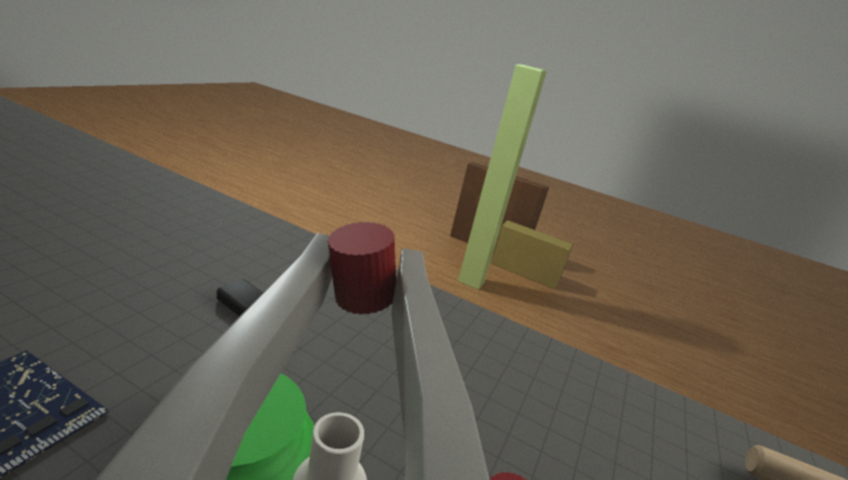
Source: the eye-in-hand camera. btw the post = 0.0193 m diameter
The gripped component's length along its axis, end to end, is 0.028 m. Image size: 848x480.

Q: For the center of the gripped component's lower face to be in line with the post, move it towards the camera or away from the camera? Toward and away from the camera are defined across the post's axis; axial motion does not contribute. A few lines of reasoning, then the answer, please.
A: Lower end at [366, 294], post at [339, 431]
Gap along the axis ≈ 36.7 mm
Pushed straight on, it lands at [354, 362]
Its miss has a component of 70.3 px away from the camera
Scale that way ≈ 1.77 px/mm
Offset = 70.3 / 1.77 = 39.7 mm
Answer: Towards

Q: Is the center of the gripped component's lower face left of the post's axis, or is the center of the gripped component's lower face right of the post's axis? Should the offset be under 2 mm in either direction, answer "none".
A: none

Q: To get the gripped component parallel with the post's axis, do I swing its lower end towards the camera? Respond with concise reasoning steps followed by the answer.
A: Lower end at [366, 294]
20 mm back along its center line: [362, 254]
If it were straight, that would be at [373, 253]
The difference has a component of 1.8 px towards the camera
At about 1.16 px/mm, that's 1.8 / 1.16 = 1.6 mm
Its top leans asin(1.6 / 20) = 5° that way, so its lower end points away from the camera
Answer: Yes

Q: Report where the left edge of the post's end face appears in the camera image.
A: [313, 428]

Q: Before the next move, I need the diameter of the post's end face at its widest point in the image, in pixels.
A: 51 px

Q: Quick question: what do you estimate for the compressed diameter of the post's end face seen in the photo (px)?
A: 41 px

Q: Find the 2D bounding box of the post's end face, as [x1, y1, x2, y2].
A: [313, 412, 364, 453]

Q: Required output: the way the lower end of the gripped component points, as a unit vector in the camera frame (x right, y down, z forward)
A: [0.01, 0.86, 0.50]

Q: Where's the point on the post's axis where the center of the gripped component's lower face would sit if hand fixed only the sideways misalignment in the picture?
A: [351, 355]
